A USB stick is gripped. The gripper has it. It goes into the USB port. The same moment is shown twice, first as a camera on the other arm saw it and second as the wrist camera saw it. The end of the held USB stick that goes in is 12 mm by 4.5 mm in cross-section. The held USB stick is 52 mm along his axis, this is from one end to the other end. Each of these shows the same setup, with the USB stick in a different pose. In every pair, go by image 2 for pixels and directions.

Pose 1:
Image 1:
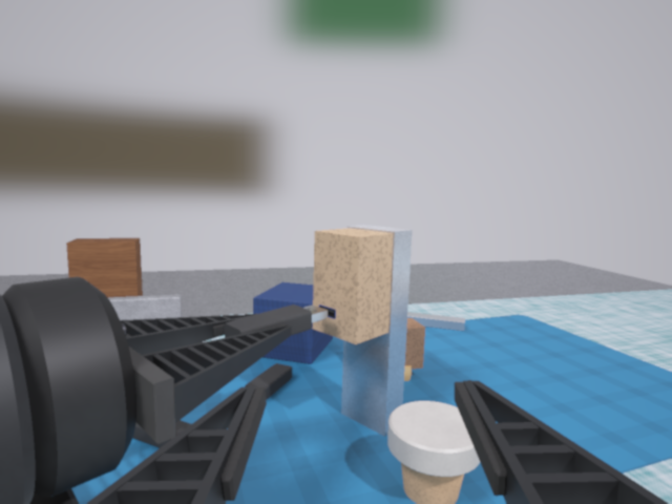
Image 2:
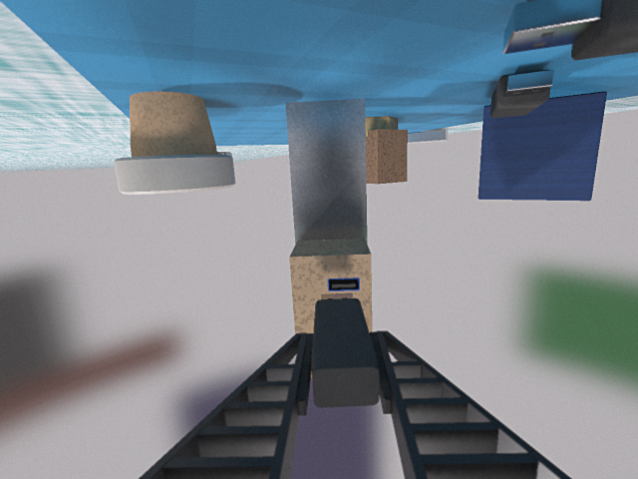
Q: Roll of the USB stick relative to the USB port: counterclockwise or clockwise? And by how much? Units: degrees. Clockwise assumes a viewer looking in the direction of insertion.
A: 0°
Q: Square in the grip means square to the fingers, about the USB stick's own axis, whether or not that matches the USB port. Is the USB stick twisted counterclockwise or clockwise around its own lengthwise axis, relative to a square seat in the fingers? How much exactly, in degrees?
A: 0°
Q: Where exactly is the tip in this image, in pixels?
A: (336, 298)

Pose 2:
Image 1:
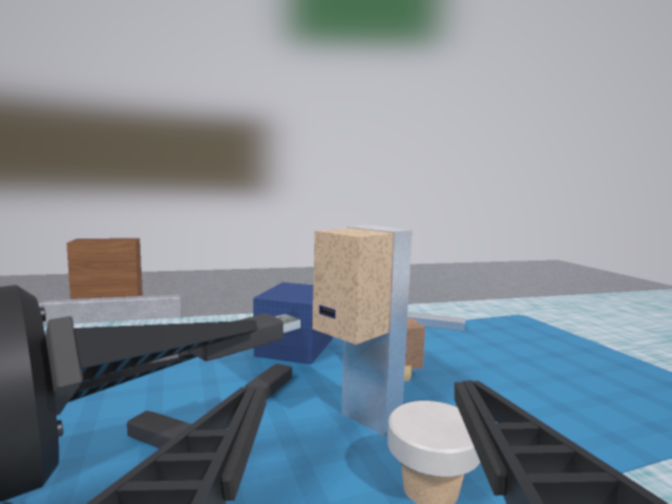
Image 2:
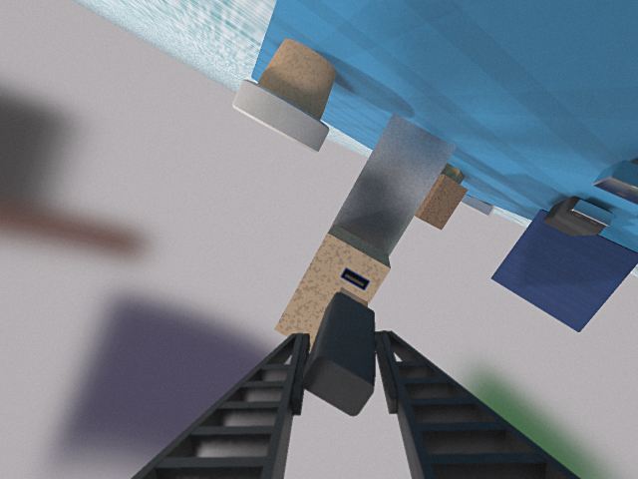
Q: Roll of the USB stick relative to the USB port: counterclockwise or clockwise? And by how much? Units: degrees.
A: 0°
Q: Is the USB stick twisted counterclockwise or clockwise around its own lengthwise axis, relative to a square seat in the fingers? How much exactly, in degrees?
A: Clockwise, 31°
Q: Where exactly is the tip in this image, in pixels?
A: (352, 299)
